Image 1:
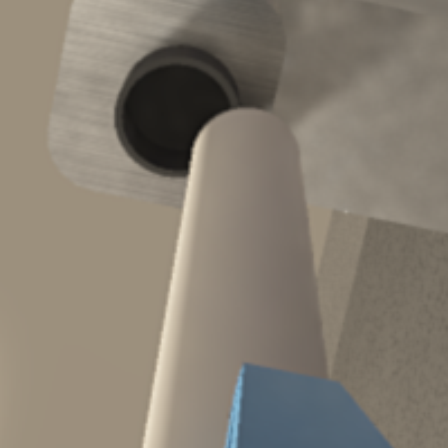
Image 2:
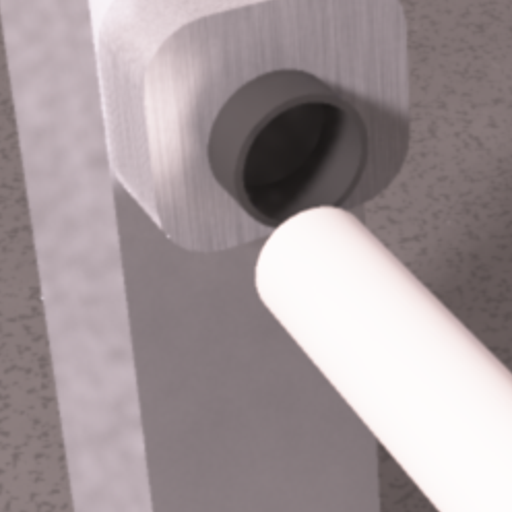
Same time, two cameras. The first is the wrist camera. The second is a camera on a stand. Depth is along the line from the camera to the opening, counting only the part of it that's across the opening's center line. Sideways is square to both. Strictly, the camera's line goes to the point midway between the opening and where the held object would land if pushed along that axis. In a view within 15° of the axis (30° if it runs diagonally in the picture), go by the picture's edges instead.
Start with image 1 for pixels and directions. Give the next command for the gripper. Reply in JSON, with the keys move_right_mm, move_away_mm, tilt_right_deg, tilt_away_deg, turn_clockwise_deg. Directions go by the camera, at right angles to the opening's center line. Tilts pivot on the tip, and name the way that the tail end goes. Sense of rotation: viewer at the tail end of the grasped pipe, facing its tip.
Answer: {"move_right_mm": -11.8, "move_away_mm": -4.1, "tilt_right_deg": 1, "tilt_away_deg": -2, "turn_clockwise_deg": 0}
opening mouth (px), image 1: [177, 118]
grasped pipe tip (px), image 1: [246, 159]
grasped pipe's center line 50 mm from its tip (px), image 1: [243, 310]
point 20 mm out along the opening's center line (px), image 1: [169, 155]
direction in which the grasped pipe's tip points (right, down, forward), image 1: [-0.01, -0.26, 0.97]
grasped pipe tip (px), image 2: [313, 263]
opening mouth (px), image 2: [303, 162]
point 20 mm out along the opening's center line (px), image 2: [371, 226]
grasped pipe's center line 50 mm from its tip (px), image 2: [494, 460]
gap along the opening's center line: 0.7 cm
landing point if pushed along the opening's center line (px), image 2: [292, 242]
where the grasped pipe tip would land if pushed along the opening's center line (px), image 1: [246, 147]
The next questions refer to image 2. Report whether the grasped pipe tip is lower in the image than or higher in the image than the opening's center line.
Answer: lower
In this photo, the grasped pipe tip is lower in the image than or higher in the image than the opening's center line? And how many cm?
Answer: lower, 0.9 cm
